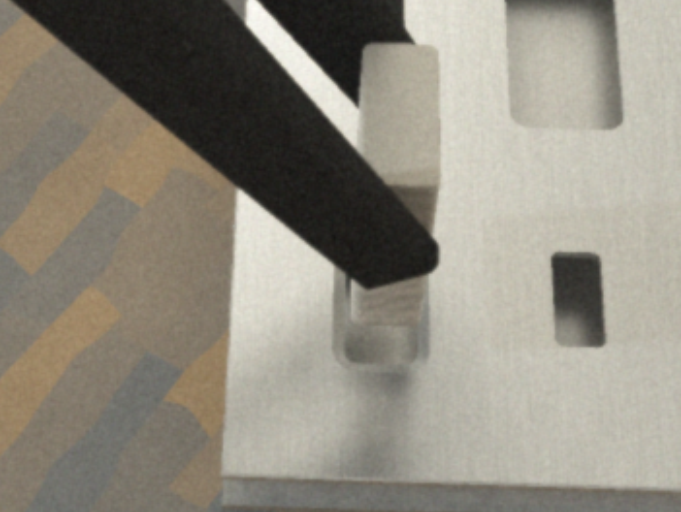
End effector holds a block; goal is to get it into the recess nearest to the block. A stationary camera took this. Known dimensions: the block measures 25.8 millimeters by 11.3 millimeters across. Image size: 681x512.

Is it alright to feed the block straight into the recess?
Yes. It's lined up and straight, so slide it straight in.

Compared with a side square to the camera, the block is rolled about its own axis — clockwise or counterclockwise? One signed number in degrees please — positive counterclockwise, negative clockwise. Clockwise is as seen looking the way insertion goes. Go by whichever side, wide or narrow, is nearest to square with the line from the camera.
5
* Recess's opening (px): [381, 292]
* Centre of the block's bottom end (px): [386, 258]
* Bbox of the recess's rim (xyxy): [344, 224, 417, 362]
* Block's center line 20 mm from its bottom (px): [393, 190]
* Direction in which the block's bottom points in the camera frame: [-0.01, 0.52, 0.85]
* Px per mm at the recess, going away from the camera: 5.1
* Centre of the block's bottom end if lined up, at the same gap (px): [385, 258]
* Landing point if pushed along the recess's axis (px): [382, 292]
